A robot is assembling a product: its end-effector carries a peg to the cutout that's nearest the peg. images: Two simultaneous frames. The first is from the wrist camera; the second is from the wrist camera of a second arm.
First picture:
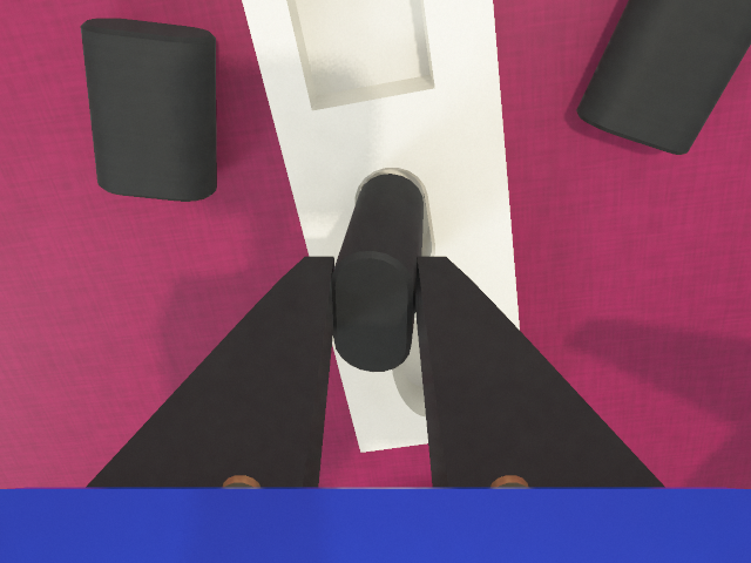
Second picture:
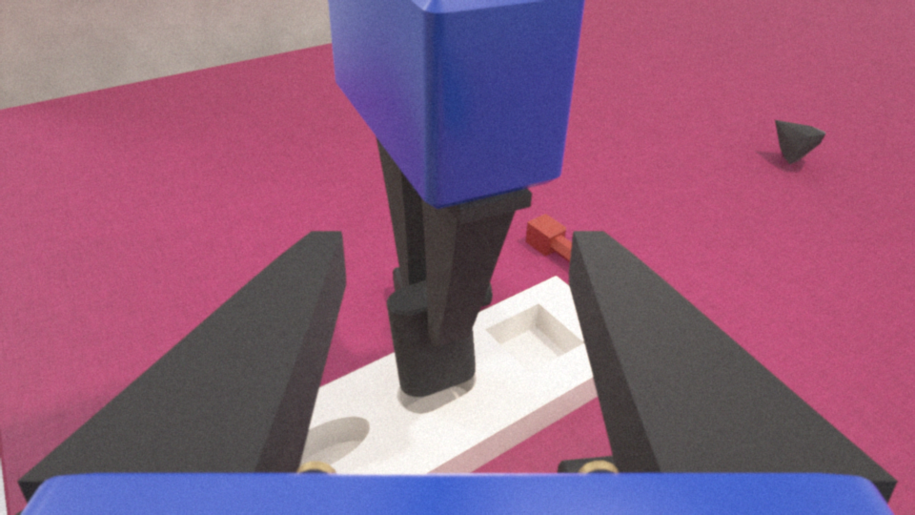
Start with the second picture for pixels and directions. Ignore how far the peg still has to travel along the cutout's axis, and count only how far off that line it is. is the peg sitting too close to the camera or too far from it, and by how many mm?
too far from the camera, 2.1 mm

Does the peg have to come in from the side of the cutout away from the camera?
Yes

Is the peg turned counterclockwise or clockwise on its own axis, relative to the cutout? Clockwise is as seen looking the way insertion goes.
clockwise

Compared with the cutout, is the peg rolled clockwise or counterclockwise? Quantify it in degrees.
clockwise, 10.2 deg

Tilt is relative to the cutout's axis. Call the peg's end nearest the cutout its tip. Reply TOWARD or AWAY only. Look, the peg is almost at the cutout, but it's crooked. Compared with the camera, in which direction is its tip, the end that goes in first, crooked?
TOWARD

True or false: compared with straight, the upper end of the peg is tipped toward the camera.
False

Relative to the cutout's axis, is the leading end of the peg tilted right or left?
right

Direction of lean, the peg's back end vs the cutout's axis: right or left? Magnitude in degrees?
left, 4.7 deg
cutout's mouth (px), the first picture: [395, 226]
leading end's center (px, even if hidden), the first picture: [390, 227]
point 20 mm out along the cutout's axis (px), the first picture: [398, 257]
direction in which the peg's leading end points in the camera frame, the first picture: [0.12, -0.53, 0.84]
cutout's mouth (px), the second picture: [437, 386]
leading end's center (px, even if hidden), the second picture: [438, 377]
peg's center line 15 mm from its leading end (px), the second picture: [435, 351]
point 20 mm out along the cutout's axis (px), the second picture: [436, 355]
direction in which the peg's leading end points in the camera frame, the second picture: [0.07, 0.84, 0.54]
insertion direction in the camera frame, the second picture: [-0.01, 0.79, 0.62]
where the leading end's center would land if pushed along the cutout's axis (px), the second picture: [438, 382]
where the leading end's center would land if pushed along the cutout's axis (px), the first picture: [390, 222]
